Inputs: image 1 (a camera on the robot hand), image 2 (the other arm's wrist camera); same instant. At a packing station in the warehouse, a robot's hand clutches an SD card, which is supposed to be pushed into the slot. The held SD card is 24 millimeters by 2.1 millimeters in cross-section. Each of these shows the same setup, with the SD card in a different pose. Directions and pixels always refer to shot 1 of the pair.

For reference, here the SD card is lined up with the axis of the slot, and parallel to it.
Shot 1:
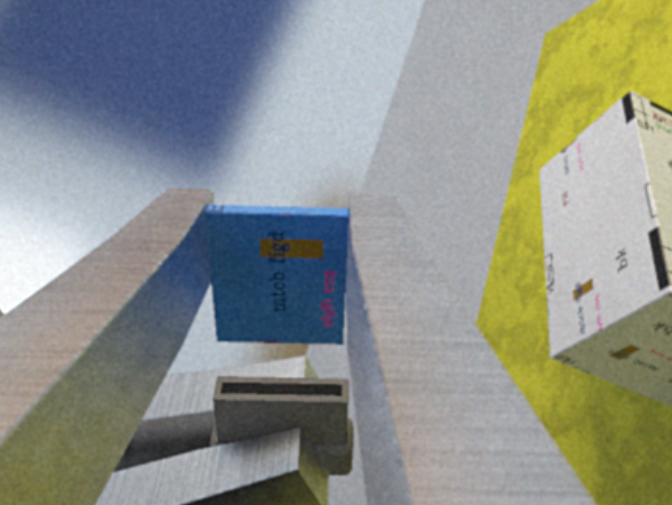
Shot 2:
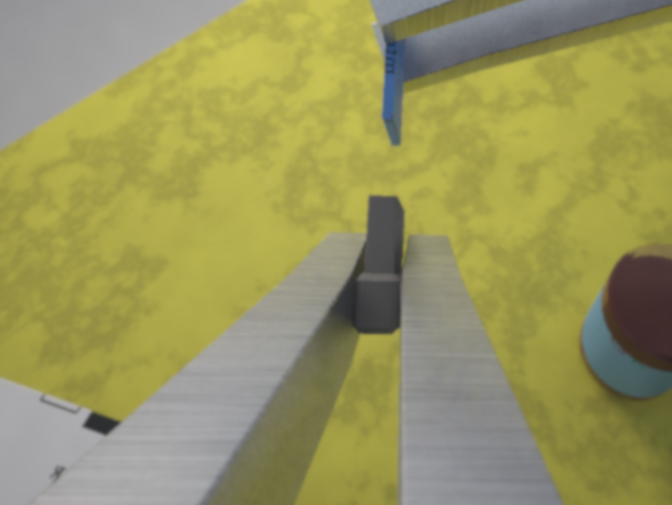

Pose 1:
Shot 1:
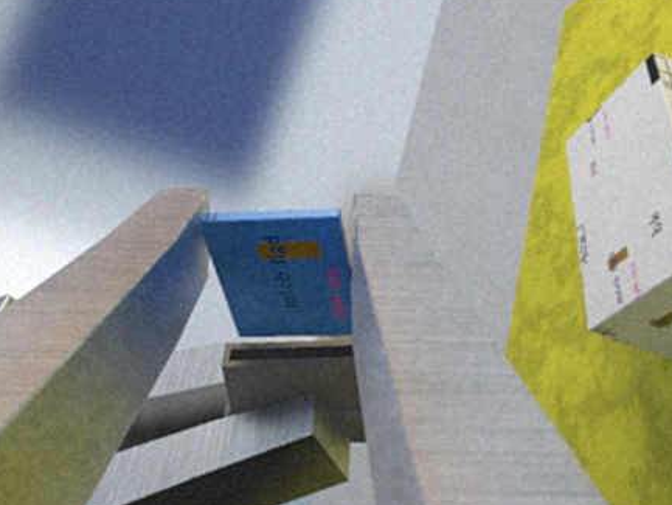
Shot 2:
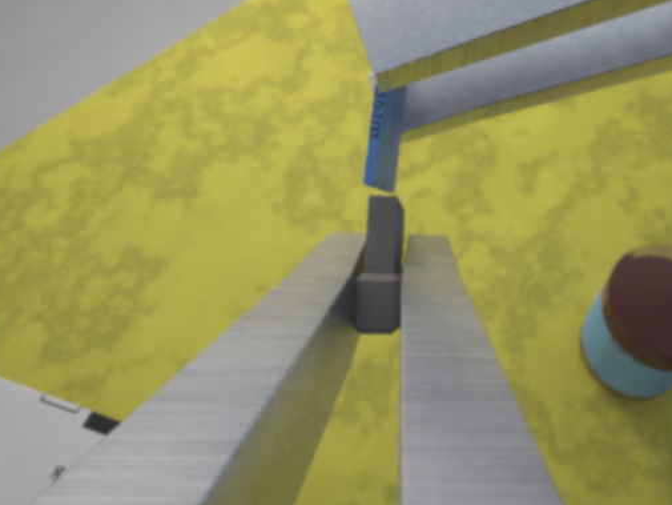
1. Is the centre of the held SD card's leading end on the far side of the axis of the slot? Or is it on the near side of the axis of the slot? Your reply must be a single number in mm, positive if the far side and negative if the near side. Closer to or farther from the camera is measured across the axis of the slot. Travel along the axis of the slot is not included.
2
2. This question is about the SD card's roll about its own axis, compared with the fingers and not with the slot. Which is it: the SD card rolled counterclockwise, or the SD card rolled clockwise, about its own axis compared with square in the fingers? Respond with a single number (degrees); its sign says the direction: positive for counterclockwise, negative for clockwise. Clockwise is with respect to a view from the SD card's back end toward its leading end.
-4

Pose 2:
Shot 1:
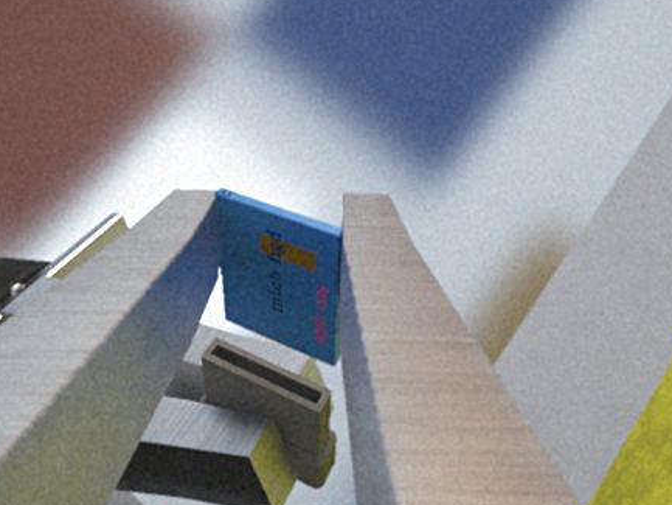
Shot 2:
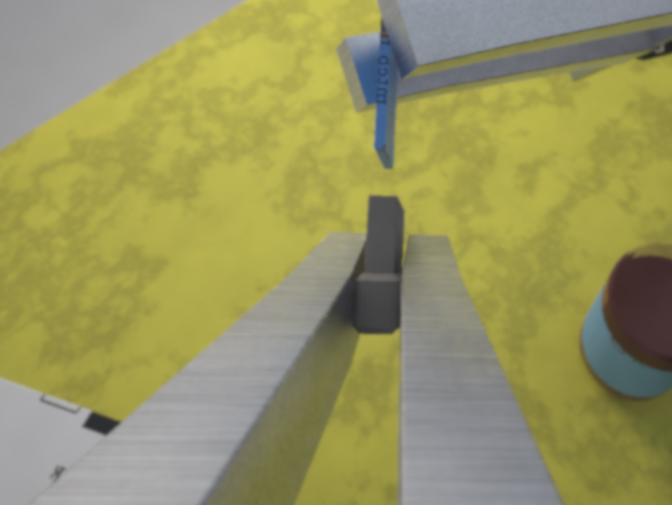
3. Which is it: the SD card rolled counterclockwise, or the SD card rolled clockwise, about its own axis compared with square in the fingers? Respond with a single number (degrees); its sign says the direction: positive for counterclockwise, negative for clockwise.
-25

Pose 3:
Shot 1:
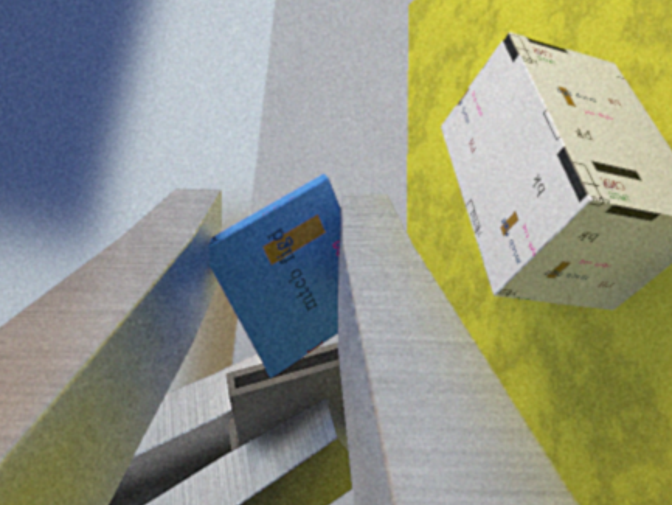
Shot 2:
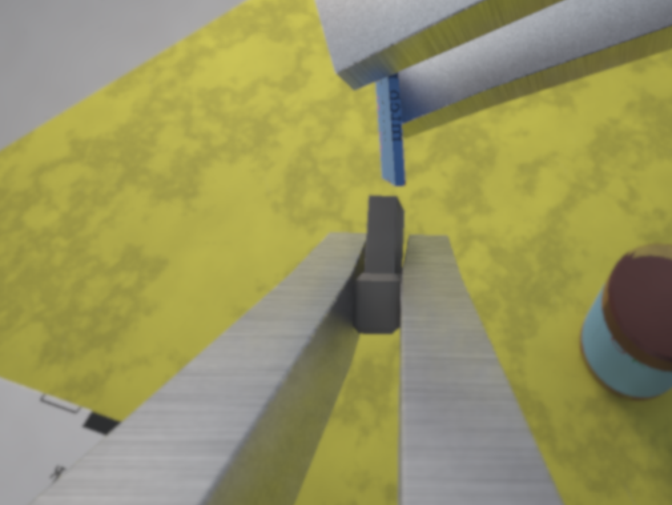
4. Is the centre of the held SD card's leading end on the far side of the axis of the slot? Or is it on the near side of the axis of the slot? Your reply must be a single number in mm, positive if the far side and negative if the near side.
1
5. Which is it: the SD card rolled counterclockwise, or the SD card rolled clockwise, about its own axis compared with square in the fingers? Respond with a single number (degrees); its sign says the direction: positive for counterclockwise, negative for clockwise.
27
